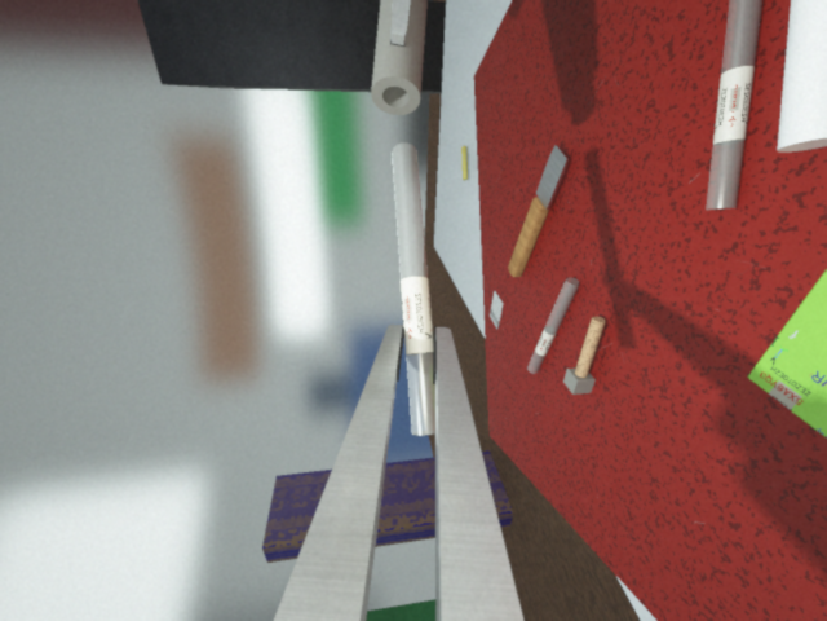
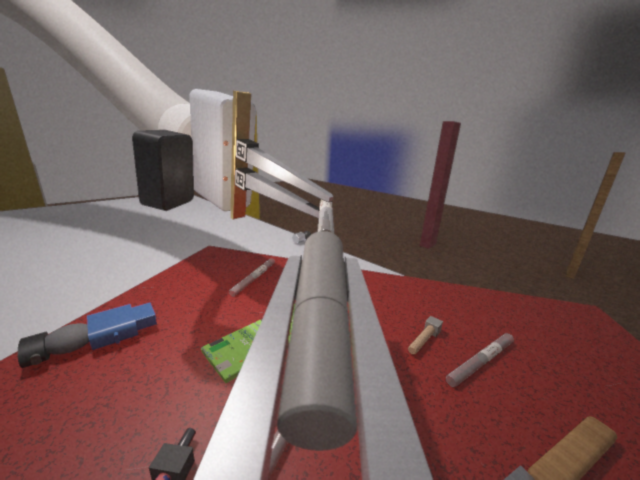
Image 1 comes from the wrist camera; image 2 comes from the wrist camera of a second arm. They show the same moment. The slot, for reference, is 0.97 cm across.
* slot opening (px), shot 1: (395, 97)
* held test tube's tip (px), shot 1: (404, 150)
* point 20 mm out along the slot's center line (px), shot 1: (391, 146)
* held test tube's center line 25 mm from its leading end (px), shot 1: (409, 215)
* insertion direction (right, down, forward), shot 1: [0.07, -0.98, 0.20]
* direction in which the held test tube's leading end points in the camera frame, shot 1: [-0.08, -0.98, 0.19]
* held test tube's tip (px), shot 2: (326, 236)
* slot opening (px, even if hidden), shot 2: (323, 248)
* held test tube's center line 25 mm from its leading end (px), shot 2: (326, 222)
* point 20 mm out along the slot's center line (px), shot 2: (324, 229)
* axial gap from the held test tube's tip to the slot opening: 20.1 mm
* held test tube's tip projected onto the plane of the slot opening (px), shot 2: (325, 256)
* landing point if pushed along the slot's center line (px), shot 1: (407, 101)

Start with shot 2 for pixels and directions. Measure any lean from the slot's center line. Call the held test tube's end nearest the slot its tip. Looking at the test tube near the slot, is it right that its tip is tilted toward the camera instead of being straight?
Yes

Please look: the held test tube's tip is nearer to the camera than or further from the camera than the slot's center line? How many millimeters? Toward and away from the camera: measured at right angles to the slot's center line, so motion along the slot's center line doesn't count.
4.6 mm further

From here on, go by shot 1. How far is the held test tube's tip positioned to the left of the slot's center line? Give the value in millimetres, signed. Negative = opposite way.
-4.5
